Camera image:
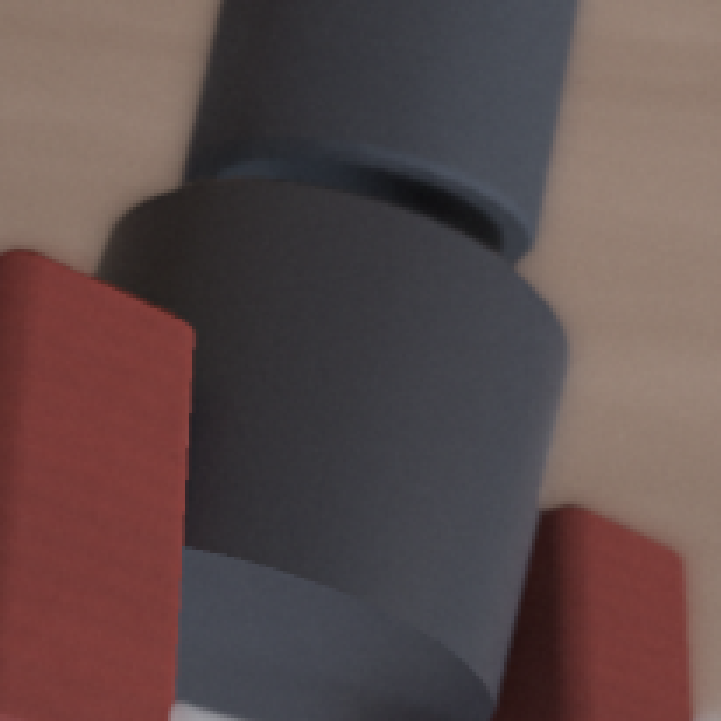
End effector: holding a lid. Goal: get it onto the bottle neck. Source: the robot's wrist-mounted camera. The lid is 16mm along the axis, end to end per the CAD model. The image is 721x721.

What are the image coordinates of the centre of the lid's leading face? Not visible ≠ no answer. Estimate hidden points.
(335, 307)
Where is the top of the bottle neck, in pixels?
(356, 219)
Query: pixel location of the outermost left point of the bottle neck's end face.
(177, 183)
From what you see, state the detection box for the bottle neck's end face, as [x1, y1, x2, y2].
[177, 143, 536, 285]
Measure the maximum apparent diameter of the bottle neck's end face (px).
365 px
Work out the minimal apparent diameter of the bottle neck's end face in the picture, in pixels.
126 px
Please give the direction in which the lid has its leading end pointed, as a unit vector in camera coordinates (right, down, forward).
[0.26, -0.87, 0.41]
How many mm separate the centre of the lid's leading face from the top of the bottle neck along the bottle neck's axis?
5.5 mm
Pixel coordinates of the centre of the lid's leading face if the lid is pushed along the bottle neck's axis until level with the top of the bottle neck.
(359, 186)
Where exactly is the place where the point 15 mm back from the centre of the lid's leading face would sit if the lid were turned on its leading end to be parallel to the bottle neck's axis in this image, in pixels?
(264, 657)
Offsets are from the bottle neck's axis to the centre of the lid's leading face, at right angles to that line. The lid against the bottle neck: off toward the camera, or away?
toward the camera
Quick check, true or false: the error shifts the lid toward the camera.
True
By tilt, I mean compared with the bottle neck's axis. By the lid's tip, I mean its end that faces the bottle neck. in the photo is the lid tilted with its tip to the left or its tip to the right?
right
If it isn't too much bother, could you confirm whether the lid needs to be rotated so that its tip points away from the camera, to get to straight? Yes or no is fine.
No
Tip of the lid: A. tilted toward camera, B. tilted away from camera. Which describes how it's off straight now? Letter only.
B
